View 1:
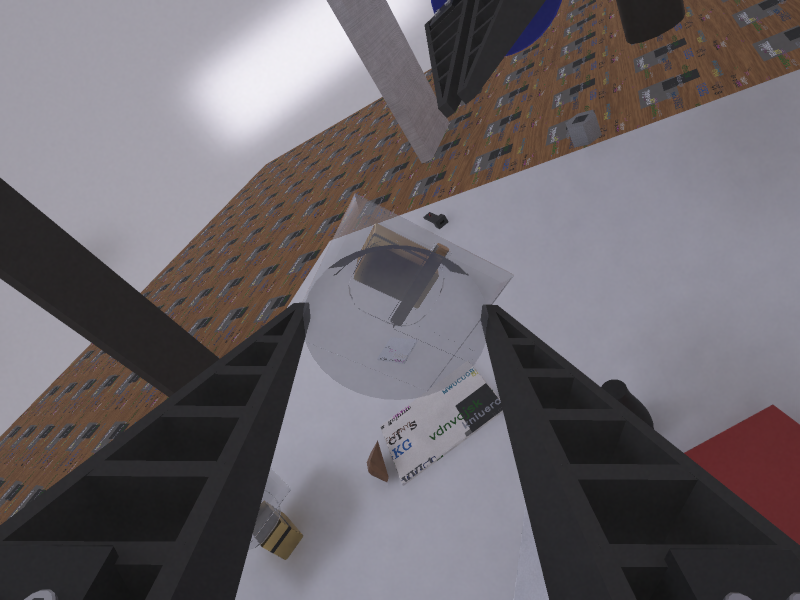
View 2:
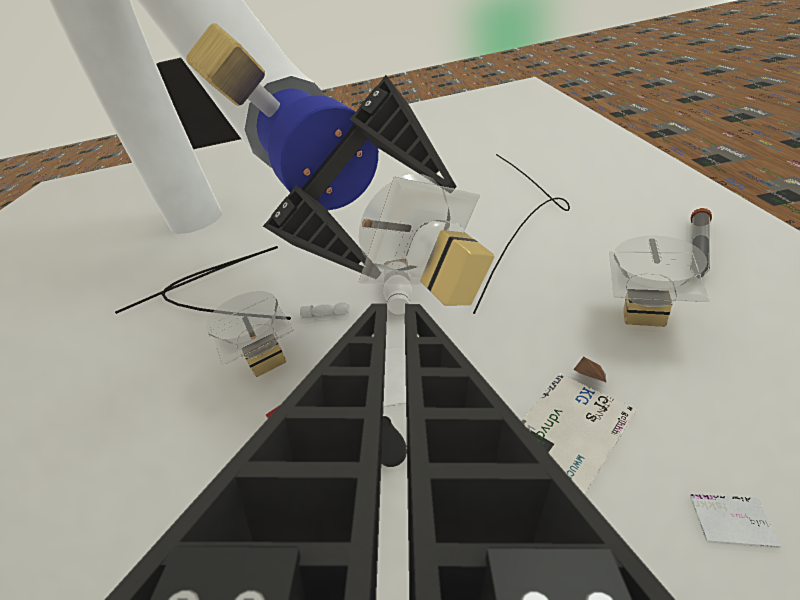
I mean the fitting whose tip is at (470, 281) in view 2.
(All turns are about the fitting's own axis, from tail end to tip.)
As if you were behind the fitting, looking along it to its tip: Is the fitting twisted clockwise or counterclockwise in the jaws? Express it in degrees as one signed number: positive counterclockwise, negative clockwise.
-27
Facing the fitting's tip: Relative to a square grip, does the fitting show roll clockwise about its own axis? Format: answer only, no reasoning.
No
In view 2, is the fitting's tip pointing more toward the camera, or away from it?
Toward
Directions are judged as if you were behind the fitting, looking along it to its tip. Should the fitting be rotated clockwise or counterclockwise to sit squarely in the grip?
Counterclockwise
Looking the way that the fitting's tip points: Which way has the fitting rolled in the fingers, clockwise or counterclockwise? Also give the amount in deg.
Clockwise, 27 degrees
